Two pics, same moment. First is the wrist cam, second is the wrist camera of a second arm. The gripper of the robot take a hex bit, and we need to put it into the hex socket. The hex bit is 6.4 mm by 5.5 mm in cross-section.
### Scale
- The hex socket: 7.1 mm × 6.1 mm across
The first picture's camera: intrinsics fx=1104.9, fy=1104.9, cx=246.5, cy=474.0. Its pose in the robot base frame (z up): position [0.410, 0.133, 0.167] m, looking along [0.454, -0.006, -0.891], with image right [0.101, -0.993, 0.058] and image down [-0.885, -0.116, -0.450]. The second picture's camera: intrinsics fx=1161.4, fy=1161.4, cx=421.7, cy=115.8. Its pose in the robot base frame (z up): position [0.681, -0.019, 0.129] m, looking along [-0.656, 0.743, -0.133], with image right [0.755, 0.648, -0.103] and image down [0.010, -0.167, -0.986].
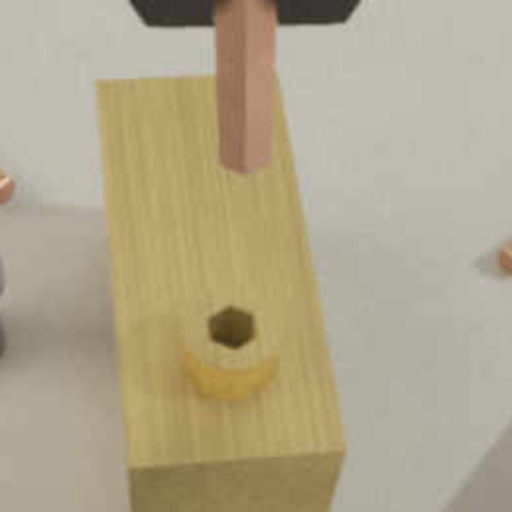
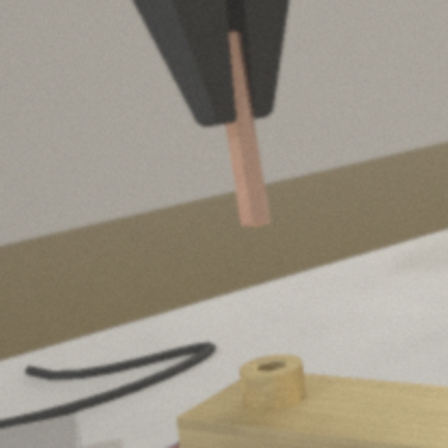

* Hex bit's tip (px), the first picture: [244, 154]
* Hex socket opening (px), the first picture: [232, 325]
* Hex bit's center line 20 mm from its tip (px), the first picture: [244, 15]
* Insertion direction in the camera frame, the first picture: [-0.06, 0.45, 0.89]
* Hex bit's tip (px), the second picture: [256, 224]
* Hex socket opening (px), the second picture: [270, 365]
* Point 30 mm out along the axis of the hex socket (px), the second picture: [253, 229]
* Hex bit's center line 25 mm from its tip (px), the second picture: [237, 107]
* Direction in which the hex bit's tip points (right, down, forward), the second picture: [0.16, 0.99, 0.03]
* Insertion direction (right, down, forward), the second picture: [0.10, 0.99, 0.13]
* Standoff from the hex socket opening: 31.1 mm
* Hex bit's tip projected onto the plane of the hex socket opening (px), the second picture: [274, 365]
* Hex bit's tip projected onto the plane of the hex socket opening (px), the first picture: [231, 320]

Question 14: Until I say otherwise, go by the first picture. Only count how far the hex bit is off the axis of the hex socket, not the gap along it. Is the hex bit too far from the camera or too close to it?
Too far from the camera, by 0.8 mm.

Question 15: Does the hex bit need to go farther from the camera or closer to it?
Closer to the camera, by 0.8 mm.

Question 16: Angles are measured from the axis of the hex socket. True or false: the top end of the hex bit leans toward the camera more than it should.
True

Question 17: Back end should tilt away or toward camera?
away

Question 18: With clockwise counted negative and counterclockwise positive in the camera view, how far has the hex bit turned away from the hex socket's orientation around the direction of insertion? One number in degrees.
-5°

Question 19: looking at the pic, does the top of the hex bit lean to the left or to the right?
left
